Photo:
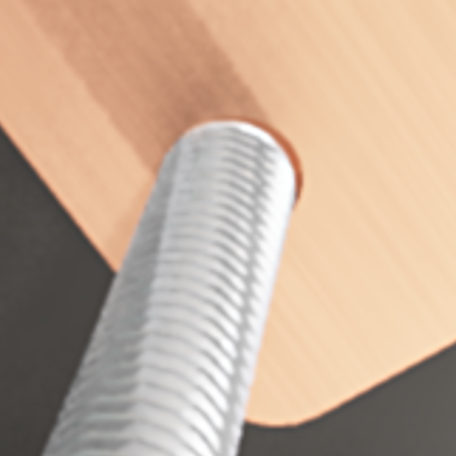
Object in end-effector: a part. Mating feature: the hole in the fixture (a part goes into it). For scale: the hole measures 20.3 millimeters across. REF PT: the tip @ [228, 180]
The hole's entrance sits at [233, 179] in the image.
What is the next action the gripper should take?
Swing the part's rear end 8 degrees right and 2 degrees to the far side, pivoting on its tip. Shift the part 0.7 mm right and 0.6 mm to the far side. Then slide it straight in.
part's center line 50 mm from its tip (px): [171, 359]
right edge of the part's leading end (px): [290, 183]
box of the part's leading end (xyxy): [167, 123, 290, 236]
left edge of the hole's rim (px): [164, 180]
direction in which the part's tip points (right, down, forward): [0.18, -0.34, 0.92]
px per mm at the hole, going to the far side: 6.1
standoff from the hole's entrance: 1.5 mm
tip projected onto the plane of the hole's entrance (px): [228, 175]
